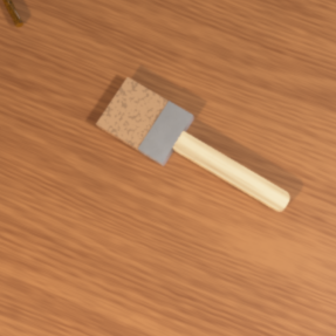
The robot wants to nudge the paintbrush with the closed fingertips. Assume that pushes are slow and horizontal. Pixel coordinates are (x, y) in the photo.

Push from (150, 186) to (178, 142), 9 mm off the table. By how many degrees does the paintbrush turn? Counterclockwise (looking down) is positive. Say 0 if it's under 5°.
0
